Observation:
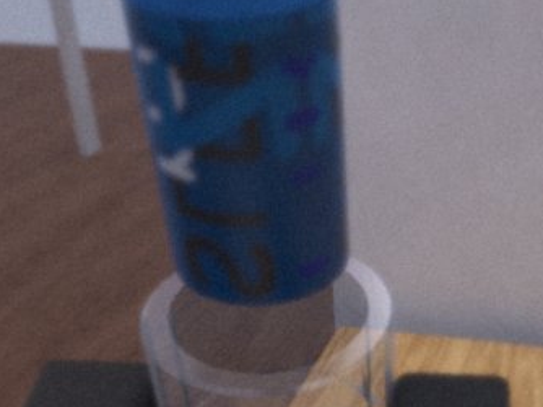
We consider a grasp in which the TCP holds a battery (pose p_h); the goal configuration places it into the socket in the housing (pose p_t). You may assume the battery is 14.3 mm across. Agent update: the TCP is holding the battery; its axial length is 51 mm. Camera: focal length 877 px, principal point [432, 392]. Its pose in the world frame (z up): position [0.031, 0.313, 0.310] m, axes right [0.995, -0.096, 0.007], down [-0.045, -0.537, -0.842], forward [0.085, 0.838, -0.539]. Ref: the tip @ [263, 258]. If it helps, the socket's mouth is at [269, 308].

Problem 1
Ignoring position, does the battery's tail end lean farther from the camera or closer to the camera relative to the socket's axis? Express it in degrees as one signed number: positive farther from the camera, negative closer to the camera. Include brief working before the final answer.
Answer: If it were straight, the battery would be seen about 56° from end-on
It's seen about 56° from end-on
Its tail end leans 56 - 56 = 0°
Answer: 0
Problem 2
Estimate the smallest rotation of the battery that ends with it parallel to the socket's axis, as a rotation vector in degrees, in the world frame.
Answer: [0, 0, 0]
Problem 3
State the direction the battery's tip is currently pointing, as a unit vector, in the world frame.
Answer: [-0.01, 0.17, -0.98]
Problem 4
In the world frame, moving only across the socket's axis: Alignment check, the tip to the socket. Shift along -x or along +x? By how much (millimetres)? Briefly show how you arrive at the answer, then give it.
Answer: Move right ≈ 0.0 mm, along [0.99, 0.11, 0.01]
Move farther from the camera ≈ 0.0 mm, along [-0.11, 0.98, 0.17]
x: 0.0 × 0.99 + 0.0 × -0.11 = 0.0 mm
Answer: 0.0 mm
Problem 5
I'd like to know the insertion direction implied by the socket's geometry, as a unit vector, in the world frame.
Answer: [-0.01, 0.17, -0.98]
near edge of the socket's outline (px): [277, 372]
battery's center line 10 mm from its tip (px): [250, 146]
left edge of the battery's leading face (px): [175, 265]
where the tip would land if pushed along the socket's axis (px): [269, 308]
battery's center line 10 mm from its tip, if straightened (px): [250, 146]
